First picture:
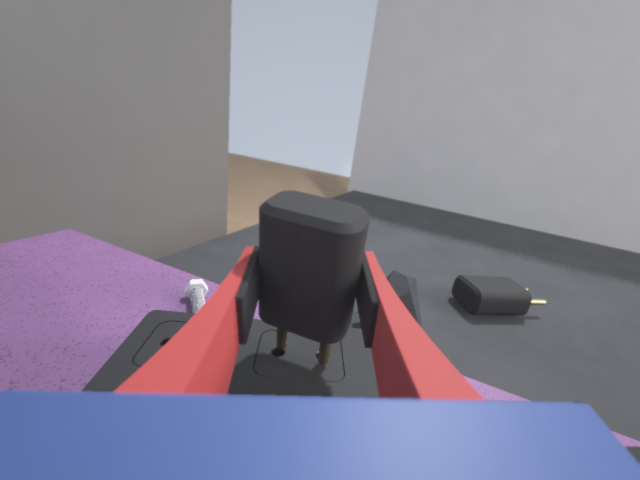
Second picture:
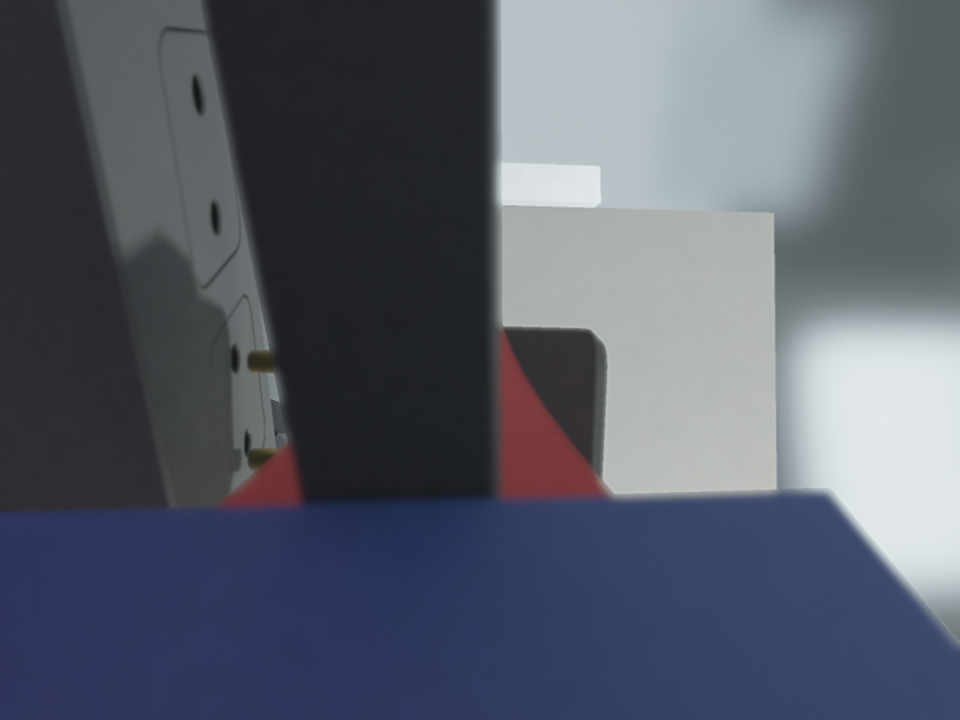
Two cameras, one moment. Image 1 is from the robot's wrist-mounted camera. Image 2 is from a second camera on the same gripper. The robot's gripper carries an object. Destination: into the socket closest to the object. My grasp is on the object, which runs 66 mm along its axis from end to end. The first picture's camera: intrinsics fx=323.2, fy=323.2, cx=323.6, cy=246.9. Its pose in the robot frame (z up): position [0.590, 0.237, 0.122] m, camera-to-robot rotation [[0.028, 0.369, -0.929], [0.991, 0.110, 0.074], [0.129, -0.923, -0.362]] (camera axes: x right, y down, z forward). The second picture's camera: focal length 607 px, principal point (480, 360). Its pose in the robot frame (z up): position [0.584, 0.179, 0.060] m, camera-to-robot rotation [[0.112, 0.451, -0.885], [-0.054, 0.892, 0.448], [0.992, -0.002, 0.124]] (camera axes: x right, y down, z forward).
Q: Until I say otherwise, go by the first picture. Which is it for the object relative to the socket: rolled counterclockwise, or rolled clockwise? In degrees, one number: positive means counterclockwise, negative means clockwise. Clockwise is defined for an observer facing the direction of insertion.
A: -22
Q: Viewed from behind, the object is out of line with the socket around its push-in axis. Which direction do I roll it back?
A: Counterclockwise
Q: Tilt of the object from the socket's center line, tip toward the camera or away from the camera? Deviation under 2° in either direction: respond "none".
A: away
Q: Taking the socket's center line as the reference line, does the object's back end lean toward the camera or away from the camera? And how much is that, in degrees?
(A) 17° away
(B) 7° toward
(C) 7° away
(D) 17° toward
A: B
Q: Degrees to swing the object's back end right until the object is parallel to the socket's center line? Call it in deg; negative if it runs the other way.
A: 1
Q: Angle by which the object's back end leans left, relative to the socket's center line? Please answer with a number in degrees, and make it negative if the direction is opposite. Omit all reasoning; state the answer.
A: 1
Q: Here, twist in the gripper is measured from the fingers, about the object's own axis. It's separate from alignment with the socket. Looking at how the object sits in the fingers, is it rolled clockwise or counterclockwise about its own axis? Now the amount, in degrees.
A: clockwise, 22°
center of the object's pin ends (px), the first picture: (301, 353)
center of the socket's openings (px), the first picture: (300, 353)
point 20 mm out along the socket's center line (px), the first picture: (305, 313)
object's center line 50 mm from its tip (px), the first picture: (311, 249)
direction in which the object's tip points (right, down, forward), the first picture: [-0.10, 0.87, 0.48]
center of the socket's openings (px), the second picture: (242, 402)
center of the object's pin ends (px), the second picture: (250, 410)
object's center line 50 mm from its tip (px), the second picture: (511, 417)
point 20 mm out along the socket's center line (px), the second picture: (346, 400)
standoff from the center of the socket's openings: 2.0 mm
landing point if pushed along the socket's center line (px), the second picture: (239, 410)
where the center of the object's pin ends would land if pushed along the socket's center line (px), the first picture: (301, 357)
